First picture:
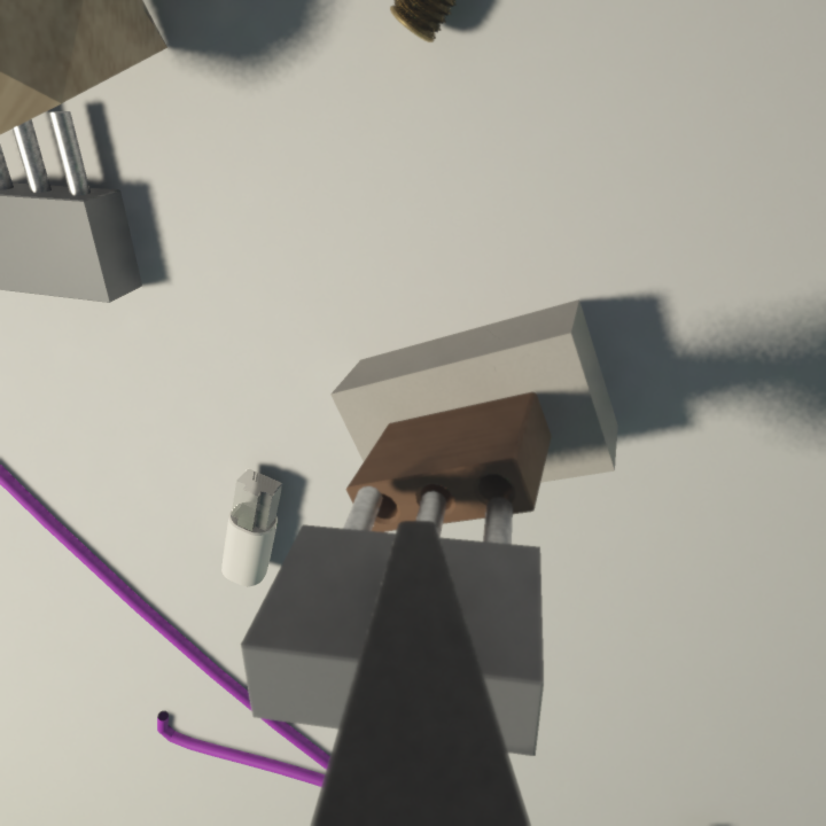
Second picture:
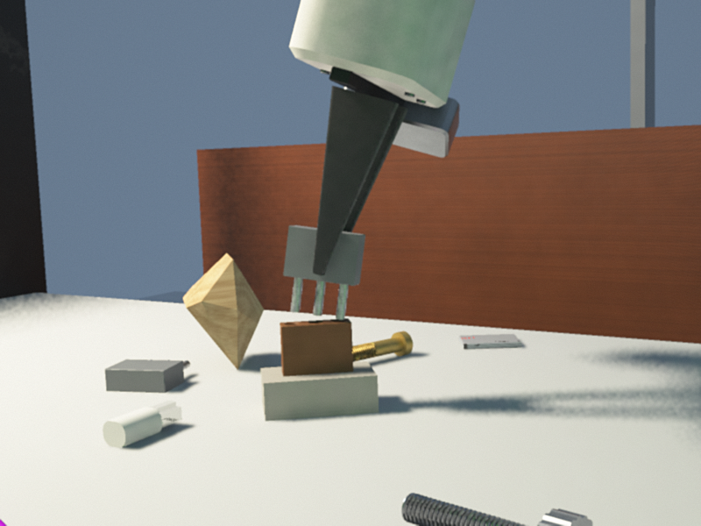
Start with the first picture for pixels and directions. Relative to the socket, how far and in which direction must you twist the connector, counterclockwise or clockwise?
Twist it 22° counterclockwise.

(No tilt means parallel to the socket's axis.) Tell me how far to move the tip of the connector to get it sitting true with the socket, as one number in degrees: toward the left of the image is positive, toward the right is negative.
-6°

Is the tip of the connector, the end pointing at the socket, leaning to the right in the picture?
No

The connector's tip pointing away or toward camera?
away

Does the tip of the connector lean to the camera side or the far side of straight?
It leans to the far side, by 6°.

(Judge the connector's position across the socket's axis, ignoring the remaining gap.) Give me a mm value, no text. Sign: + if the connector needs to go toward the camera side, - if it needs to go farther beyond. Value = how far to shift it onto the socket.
-2.0
